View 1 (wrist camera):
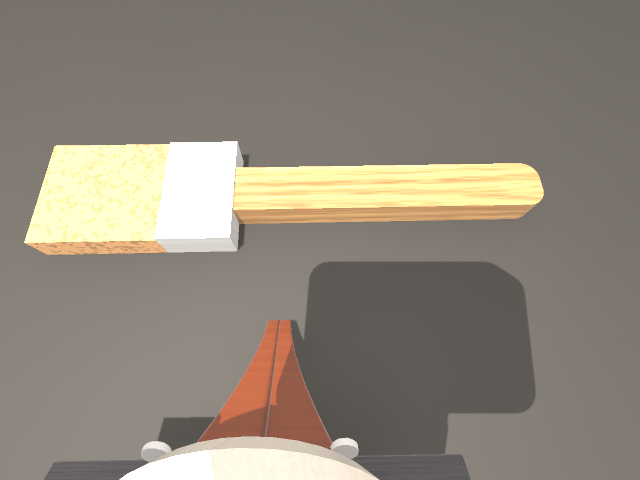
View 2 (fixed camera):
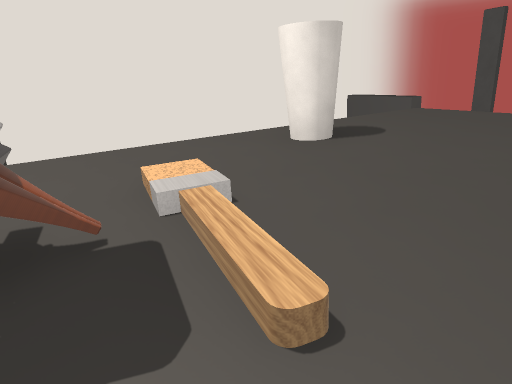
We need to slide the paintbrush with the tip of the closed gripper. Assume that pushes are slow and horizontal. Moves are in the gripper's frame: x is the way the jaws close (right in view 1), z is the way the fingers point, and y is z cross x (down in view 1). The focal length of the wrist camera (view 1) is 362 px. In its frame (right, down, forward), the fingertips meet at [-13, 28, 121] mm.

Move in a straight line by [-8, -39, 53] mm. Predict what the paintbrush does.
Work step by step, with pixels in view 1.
The push goes from [279, 323] to [265, 159].
In view 1, it goes mostly up.
The center of mass is at [250, 195].
The push's line passes right of the center of mass.
Pushing up, right of the center of mass, turns it counterclockwise.
Answer: It slides, and turns counterclockwise by about 15° (seen from above).

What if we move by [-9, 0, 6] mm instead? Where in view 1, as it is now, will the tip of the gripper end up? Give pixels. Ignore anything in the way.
[256, 311]
